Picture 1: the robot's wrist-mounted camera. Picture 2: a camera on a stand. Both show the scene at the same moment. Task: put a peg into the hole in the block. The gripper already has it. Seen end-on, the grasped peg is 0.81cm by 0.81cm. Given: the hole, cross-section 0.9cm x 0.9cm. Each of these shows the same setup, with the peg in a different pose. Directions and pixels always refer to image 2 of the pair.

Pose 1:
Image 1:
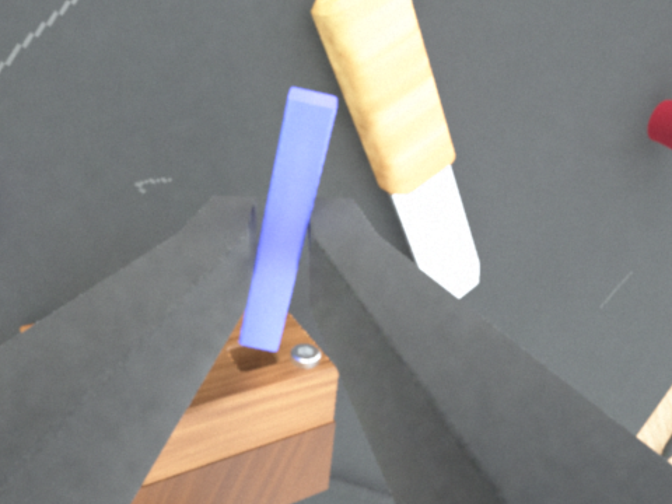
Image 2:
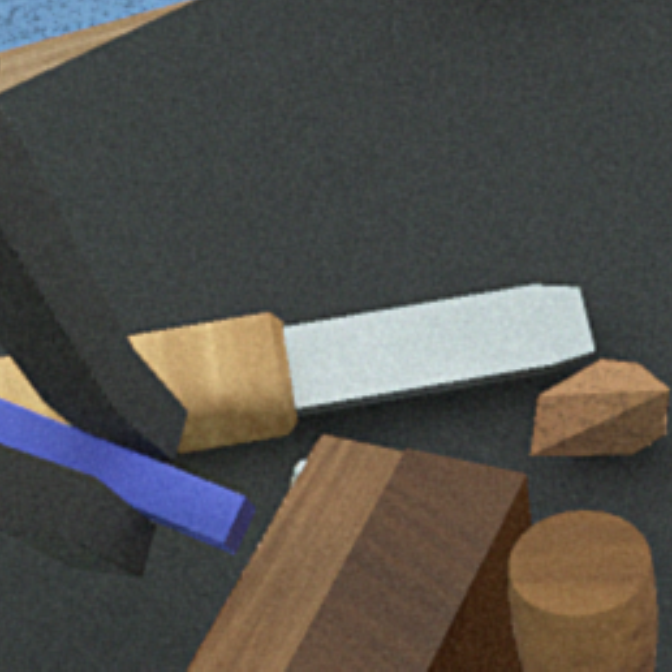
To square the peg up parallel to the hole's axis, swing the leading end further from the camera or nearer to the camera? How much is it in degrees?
nearer, 3 degrees
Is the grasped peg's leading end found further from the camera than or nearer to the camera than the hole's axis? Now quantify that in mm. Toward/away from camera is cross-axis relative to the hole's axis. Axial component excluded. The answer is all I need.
nearer, 3.3 mm
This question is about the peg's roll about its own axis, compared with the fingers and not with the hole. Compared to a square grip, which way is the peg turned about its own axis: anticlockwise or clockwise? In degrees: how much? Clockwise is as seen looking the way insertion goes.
clockwise, 4 degrees
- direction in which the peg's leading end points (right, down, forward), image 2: [0.91, 0.30, -0.29]

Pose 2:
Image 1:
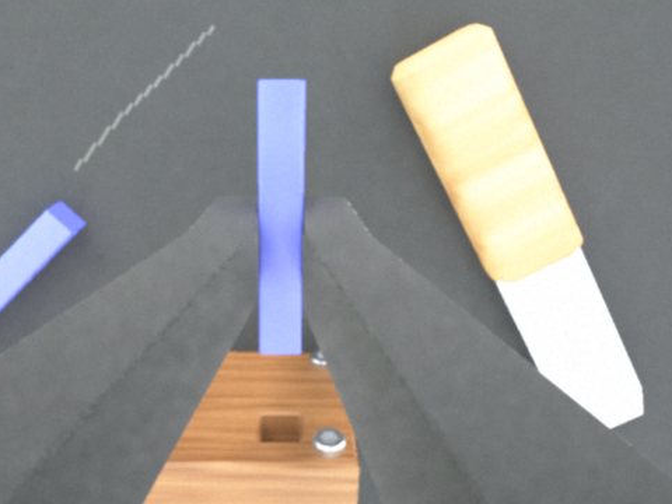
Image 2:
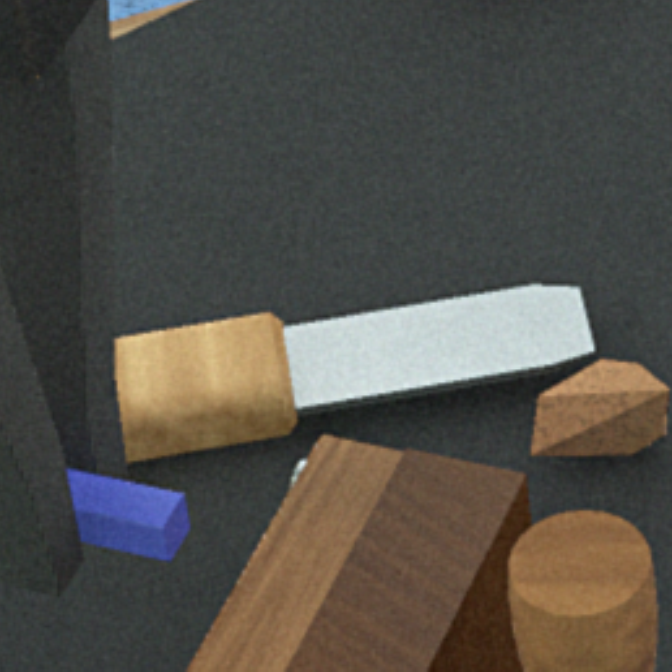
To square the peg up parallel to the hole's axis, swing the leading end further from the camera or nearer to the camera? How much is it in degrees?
0 degrees
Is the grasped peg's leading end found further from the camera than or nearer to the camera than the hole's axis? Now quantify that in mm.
0.0 mm
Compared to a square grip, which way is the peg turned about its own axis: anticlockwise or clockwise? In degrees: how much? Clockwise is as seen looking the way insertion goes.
0 degrees
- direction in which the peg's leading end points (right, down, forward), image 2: [0.94, 0.14, -0.32]
